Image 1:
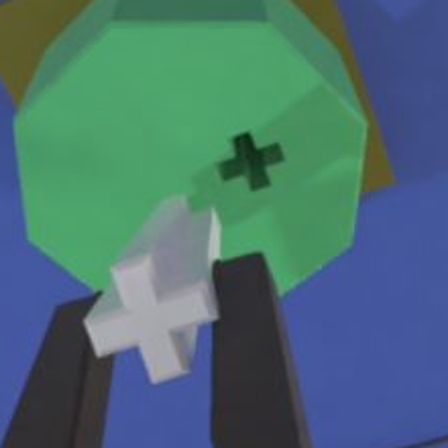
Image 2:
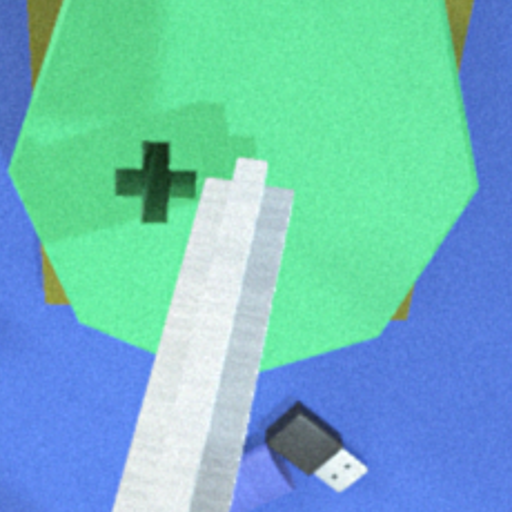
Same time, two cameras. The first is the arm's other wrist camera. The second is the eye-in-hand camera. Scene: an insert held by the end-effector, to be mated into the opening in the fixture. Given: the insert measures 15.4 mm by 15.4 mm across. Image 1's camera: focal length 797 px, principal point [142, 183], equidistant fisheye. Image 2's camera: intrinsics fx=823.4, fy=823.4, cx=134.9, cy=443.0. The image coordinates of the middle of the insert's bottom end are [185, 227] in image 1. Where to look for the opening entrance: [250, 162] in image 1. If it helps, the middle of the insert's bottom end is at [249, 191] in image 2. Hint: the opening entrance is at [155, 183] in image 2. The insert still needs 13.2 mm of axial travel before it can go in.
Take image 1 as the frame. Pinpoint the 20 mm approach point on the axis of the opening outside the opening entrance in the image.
[254, 208]

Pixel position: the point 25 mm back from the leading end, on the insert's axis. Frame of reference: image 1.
[179, 243]

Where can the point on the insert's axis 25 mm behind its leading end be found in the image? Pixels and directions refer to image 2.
[223, 298]

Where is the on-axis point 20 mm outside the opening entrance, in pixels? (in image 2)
[146, 217]

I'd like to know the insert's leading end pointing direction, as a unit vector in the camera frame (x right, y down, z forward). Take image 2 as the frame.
[0.24, -0.84, 0.48]

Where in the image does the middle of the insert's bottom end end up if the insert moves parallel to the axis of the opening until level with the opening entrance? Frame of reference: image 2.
[248, 170]

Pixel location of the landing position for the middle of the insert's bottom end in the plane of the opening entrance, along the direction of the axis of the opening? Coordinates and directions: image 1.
[186, 196]

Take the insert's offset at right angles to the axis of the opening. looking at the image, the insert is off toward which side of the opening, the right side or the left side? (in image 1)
the left side

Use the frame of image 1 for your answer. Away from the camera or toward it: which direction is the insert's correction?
Toward the camera.

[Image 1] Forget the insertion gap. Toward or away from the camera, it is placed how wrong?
Too far away from the camera

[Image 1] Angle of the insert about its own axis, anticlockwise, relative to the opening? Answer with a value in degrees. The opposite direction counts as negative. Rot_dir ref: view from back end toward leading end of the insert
-2

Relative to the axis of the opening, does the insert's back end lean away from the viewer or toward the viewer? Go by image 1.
Toward

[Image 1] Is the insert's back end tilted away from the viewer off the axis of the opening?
No

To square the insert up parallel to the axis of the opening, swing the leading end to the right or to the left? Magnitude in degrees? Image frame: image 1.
0°
